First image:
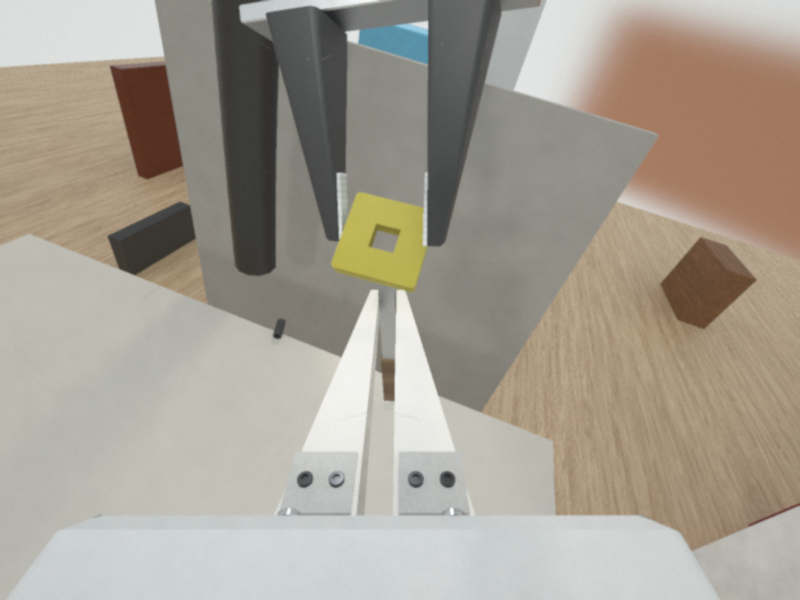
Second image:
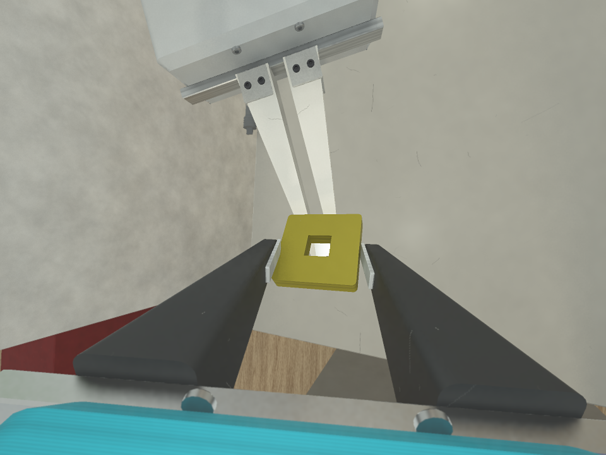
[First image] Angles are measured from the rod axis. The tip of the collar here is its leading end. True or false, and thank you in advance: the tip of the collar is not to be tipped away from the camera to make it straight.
True
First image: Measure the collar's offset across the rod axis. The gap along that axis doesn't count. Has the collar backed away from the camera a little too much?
Yes
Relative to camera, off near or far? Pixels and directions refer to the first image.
Far
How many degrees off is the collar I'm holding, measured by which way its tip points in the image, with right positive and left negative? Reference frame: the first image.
3°
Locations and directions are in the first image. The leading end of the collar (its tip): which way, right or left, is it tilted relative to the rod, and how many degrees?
Right, 3°
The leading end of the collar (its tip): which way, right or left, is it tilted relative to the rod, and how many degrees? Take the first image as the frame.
Right, 3°
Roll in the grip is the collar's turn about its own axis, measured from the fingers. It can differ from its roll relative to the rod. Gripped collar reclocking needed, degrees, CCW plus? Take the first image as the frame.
+7°
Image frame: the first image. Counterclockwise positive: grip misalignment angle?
-7°
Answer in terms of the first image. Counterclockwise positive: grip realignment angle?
+7°
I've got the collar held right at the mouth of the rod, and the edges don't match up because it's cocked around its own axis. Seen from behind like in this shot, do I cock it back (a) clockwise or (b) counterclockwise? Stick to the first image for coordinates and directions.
b
